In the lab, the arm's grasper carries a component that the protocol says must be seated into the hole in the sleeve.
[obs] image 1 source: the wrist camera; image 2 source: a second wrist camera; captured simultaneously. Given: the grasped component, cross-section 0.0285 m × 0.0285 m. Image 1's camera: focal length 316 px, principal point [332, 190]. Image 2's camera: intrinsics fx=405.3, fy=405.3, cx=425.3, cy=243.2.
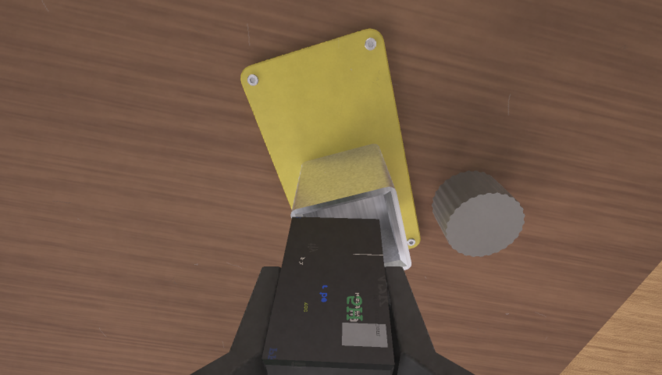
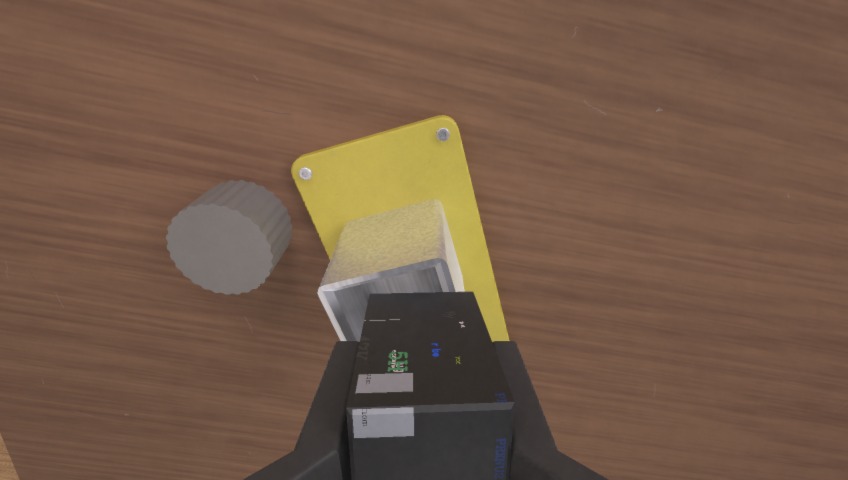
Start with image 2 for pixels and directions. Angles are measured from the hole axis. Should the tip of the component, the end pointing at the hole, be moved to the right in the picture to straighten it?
Yes

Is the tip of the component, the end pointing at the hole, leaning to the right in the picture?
No

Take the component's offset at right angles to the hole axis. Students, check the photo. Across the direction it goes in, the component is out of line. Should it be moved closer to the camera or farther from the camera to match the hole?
Closer

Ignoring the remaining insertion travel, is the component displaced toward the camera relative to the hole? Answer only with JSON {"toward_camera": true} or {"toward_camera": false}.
{"toward_camera": false}

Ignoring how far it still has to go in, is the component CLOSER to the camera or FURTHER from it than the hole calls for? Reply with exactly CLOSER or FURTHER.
FURTHER

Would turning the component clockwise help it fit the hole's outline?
No.

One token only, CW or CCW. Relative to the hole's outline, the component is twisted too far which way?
CW

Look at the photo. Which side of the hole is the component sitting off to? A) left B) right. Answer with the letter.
B

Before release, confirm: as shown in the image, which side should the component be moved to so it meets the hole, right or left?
Left

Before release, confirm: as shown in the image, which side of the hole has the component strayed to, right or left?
Right

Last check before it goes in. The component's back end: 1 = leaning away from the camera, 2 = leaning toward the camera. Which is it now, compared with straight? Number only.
2

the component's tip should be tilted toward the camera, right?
yes
